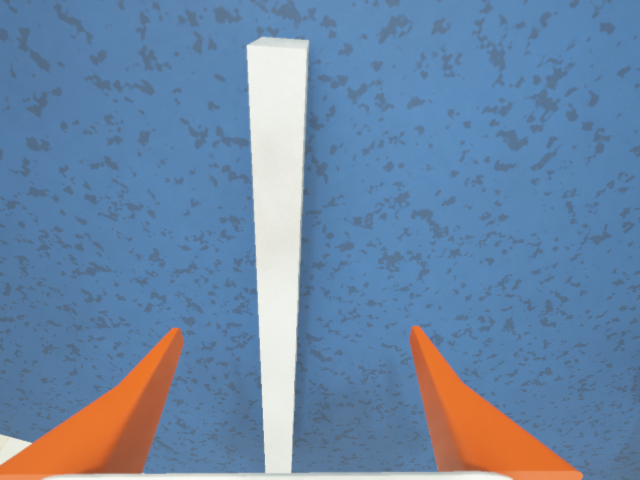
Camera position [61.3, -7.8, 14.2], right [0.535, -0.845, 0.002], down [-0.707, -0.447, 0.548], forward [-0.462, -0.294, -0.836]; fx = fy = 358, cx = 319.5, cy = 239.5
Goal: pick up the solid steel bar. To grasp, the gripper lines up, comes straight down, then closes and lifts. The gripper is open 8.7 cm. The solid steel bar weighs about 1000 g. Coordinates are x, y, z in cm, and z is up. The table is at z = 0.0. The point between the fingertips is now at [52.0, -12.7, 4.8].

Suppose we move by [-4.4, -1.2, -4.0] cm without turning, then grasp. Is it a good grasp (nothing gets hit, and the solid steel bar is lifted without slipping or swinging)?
Yes

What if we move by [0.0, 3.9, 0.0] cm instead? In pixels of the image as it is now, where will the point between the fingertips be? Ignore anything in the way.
[200, 291]

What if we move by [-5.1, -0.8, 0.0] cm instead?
[254, 405]
